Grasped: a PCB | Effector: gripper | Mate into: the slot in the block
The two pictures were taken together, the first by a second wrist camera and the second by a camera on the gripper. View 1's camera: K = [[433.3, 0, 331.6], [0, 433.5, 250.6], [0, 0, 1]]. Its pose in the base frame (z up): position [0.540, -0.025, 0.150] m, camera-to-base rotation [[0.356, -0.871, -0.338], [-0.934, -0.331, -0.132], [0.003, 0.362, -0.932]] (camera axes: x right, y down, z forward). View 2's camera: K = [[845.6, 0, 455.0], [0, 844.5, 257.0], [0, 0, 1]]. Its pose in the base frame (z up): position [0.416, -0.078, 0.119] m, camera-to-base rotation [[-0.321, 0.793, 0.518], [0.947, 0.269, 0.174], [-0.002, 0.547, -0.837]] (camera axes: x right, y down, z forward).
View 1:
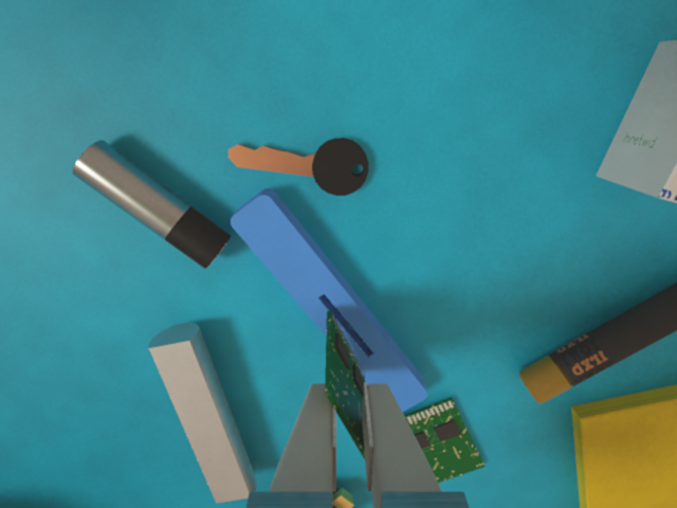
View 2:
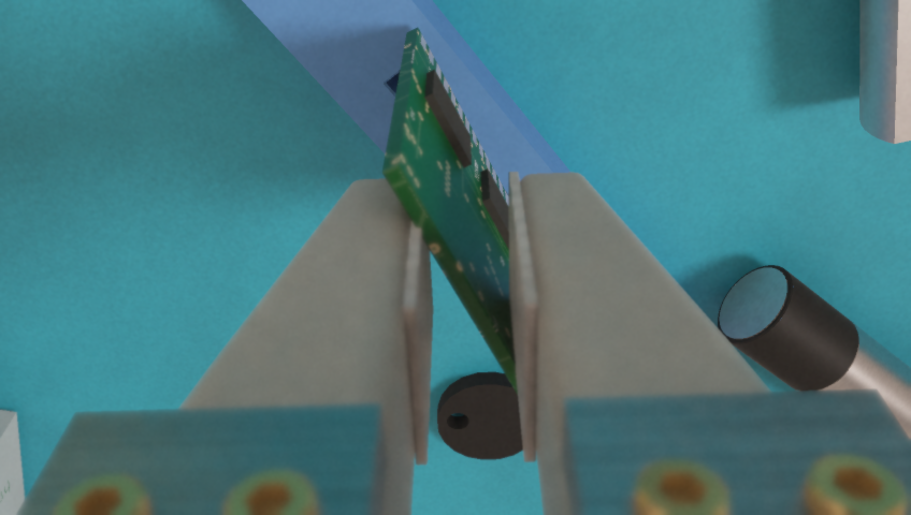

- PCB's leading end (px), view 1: (346, 342)
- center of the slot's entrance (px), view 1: (346, 326)
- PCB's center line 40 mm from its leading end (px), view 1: (350, 428)
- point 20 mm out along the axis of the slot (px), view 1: (348, 359)
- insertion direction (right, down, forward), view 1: [0.00, -0.36, 0.93]
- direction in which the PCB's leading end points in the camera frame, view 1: [0.00, -0.40, 0.92]
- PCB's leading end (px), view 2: (465, 128)
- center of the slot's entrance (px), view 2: (465, 160)
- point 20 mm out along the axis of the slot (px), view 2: (466, 237)
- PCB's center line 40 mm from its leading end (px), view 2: (470, 296)
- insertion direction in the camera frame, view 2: [0.00, -0.55, 0.84]
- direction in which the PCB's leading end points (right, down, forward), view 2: [0.00, -0.51, 0.86]
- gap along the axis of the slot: 0.18 cm
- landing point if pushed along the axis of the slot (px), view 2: (465, 123)
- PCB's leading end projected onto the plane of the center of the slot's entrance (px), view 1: (345, 339)
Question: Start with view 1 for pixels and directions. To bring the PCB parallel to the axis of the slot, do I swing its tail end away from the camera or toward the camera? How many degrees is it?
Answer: toward, 2 degrees
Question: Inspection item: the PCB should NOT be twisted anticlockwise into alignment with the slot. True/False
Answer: False
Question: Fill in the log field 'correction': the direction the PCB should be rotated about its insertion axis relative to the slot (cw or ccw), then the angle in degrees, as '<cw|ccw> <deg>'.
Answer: ccw 11
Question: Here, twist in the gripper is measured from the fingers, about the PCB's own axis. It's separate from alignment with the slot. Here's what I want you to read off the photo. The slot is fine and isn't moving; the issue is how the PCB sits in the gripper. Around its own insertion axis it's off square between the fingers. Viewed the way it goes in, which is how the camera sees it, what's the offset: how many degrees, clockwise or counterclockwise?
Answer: 25 degrees counterclockwise
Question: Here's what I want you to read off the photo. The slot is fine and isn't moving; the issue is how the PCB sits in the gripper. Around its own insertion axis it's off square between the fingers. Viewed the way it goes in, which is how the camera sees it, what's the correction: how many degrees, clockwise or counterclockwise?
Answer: 25 degrees clockwise
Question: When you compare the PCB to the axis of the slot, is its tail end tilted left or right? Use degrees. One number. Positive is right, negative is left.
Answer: 0
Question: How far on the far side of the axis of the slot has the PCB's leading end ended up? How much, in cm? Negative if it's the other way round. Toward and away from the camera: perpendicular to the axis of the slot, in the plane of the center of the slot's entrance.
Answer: 0.55
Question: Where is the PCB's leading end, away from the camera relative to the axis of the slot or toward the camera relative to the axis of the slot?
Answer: away
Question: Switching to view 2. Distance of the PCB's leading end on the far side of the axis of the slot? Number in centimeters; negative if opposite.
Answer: -0.55
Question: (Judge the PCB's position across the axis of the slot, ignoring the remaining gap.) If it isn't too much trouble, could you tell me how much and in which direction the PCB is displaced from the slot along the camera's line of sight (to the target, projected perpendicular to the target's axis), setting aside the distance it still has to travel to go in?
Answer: 5.5 mm toward the camera
